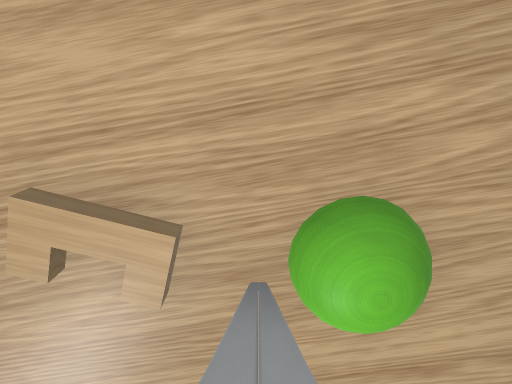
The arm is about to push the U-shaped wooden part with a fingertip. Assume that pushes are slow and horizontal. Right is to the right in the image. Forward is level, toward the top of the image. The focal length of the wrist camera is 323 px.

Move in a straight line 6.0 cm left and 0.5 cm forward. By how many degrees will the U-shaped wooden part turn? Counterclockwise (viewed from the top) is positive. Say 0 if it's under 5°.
-12
